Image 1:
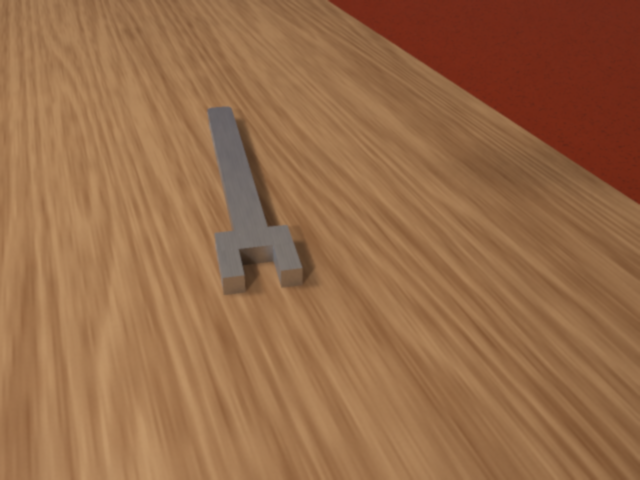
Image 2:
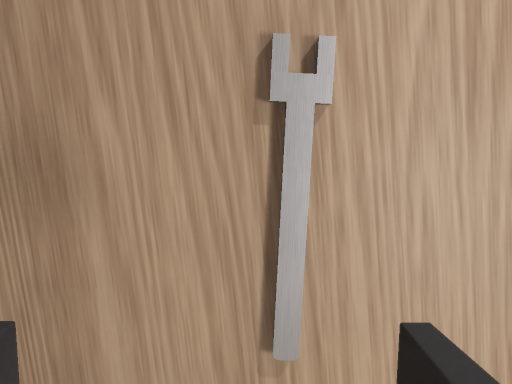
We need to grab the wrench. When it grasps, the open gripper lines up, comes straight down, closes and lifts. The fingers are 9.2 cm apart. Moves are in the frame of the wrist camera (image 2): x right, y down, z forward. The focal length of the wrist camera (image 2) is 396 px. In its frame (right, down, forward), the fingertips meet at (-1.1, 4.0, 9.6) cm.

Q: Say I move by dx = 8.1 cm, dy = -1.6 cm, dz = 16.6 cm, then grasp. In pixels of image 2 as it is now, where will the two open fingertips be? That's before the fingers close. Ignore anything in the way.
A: (291, 228) and (429, 229)

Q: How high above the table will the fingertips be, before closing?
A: 0.3 cm

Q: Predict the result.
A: A finger hits the wrench on the way in.
